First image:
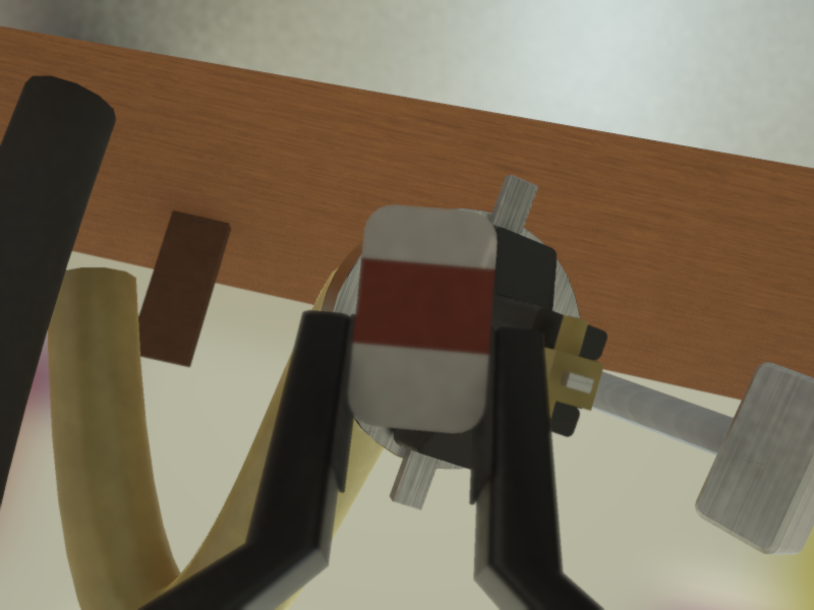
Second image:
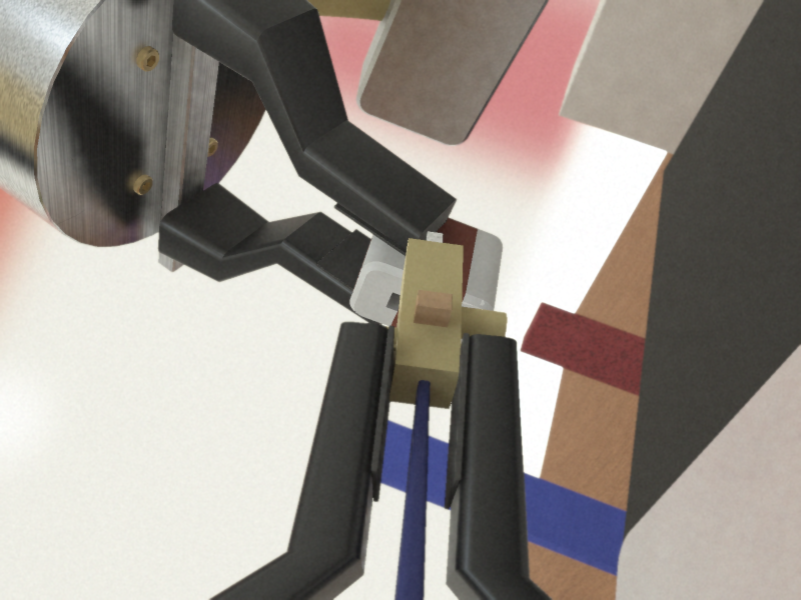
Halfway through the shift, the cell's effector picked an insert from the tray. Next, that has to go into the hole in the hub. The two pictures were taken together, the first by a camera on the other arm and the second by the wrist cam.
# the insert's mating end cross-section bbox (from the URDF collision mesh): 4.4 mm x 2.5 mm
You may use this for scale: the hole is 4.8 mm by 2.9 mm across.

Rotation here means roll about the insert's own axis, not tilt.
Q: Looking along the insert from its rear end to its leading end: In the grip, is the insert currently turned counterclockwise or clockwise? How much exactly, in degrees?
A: Clockwise, 4°
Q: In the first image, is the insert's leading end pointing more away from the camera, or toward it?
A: Toward
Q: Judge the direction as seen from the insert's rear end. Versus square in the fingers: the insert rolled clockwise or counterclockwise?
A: Clockwise
